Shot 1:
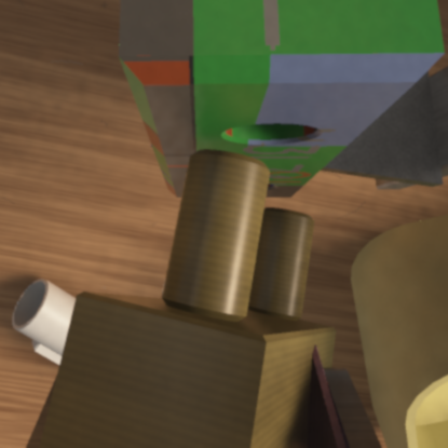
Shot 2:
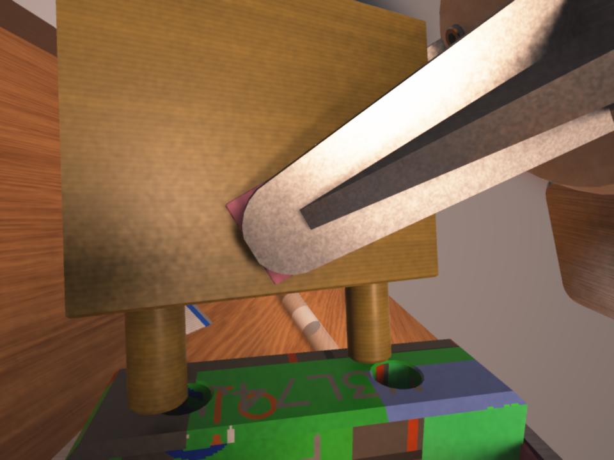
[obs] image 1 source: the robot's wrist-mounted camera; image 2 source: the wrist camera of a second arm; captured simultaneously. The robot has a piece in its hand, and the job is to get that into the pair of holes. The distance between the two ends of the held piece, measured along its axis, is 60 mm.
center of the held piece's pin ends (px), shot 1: (265, 190)
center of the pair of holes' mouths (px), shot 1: (255, 166)
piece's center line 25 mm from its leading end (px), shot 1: (228, 415)
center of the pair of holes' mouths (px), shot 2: (295, 384)
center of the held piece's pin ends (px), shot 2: (278, 377)
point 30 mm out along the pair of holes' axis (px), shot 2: (294, 206)
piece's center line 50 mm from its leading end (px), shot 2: (265, 70)
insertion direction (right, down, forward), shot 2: [0.00, 0.98, 0.18]
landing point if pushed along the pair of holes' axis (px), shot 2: (278, 391)
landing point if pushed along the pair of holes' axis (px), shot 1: (264, 171)
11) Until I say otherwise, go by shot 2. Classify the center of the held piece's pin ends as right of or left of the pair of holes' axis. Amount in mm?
left, 2.9 mm
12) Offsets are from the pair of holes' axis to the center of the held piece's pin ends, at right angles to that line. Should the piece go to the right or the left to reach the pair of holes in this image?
The right
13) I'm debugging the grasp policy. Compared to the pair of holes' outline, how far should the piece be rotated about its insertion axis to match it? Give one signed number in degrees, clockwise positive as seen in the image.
16°
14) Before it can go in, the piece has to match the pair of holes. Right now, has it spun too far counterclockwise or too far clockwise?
counterclockwise
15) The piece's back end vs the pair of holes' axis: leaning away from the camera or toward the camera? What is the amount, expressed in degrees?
away, 12°
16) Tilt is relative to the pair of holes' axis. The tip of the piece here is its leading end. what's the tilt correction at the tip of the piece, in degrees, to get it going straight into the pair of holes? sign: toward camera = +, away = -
-12°
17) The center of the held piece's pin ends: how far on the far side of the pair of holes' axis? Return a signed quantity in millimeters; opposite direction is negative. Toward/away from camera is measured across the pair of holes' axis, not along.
-1.7
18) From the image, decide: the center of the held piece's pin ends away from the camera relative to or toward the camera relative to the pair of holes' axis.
toward
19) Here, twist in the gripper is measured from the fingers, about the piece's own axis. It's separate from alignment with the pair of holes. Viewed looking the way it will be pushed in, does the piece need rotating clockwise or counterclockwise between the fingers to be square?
clockwise
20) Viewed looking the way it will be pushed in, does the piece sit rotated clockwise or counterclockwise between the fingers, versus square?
counterclockwise
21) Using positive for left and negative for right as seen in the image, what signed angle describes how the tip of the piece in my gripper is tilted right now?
-2°
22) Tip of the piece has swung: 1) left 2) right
2
